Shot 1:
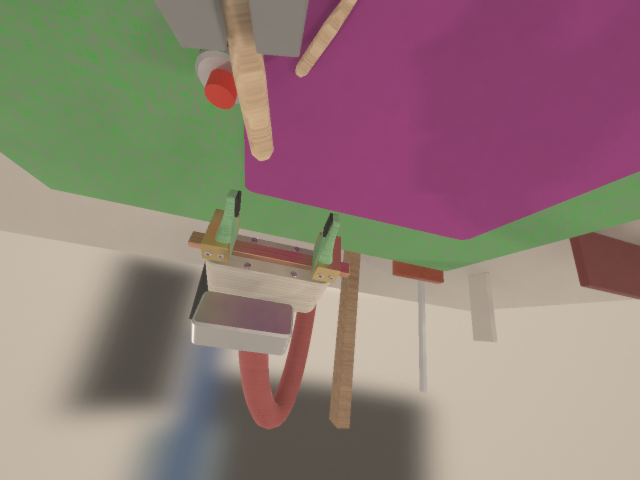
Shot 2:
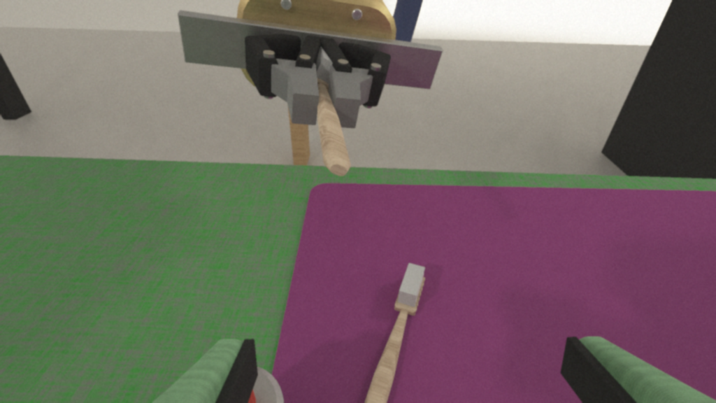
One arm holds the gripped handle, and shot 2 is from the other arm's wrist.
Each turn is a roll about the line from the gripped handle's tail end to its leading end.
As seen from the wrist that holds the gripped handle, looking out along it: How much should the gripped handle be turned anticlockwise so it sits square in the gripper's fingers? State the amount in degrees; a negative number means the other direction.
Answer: -22

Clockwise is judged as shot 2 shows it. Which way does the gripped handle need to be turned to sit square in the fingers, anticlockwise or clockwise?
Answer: anticlockwise

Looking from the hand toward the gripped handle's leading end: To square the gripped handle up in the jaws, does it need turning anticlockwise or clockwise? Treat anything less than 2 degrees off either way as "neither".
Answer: clockwise

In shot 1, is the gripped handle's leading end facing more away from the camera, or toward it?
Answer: away
